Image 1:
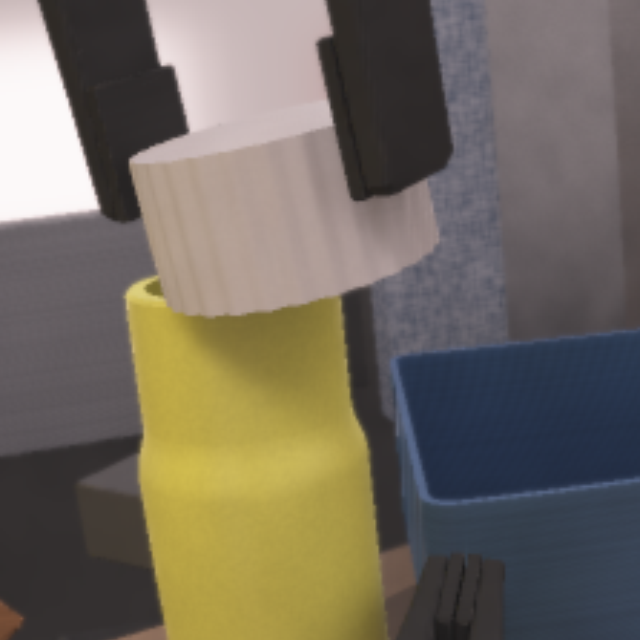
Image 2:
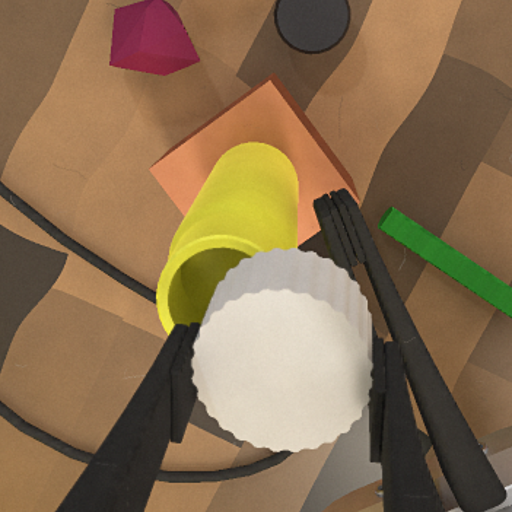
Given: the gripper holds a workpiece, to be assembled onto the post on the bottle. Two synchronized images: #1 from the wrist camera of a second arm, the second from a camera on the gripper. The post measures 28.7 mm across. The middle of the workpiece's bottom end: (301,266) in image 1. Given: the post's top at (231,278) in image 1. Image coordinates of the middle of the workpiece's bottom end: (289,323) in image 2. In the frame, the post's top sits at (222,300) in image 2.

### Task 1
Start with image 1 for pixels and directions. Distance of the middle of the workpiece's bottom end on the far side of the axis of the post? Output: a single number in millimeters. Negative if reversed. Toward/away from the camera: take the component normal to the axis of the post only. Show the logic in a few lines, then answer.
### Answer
Image 1: leading end at (301,266), post at (231,278)
Image 2: leading end at (289,323), post at (222,300)
Let g be the gap along the axis, d the offset away from image 1's camera, and s the offset to the right in image 1
s ≈ 9.2 mm
In image 1 it looks 0.6 mm out along the axis: 0.98 g + 0.18 d - 0.01 s = 0.6
In image 2 it looks 15.0 mm across the axis (right is positive): -0.8 d + 0.6 s = 15.0
Solving: g = 2.9 mm, d = -11.8 mm
So: -11.8
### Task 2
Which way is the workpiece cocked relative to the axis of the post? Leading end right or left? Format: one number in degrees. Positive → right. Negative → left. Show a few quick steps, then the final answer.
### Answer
Leading end at (301,266)
10 mm back along its center line: (282,188)
If it were straight, that would be at (294,185)
The difference has a component of 11.5 px left
At about 8.22 px/mm, that's 11.5 / 8.22 = 1.4 mm
Its back end leans asin(1.4 / 10) = 8° that way, so its leading end points right
So: +8
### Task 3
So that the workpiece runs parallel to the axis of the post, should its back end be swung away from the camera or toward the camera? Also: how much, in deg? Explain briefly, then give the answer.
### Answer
If it were straight, the workpiece would be seen about 80° from end-on
It's seen about 77° from end-on
Its back end leans 80 - 77 = 3° toward the camera, so its leading end points away from the camera
So: 3° away
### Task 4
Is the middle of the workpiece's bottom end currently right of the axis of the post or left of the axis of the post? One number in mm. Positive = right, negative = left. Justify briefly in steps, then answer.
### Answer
Leading end at (301,266), post at (231,278)
Gap along the axis ≈ 2.8 mm
Pushed straight on, it lands at (303,288)
Its miss has a component of 71.3 px right
Scale that way ≈ 7.77 px/mm
Offset = 71.3 / 7.77 = 9.2 mm
So: +9.2
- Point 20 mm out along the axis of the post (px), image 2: (211,339)
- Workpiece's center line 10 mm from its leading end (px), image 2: (285,349)
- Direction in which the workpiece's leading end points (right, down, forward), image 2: [0.11, -0.23, 0.97]
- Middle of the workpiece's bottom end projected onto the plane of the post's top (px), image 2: (289,318)
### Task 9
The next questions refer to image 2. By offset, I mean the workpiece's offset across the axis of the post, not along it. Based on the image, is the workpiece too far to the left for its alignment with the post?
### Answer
No
